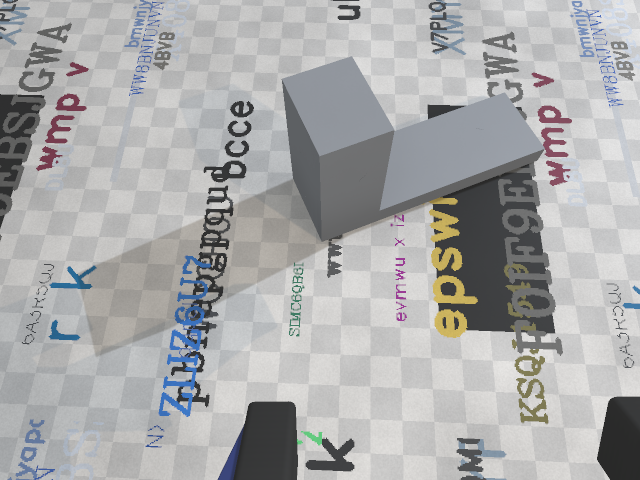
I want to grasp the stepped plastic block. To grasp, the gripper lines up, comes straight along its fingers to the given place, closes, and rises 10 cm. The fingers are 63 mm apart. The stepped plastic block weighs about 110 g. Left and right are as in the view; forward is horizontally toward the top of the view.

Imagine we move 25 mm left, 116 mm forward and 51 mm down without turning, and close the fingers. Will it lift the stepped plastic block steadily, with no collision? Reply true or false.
true
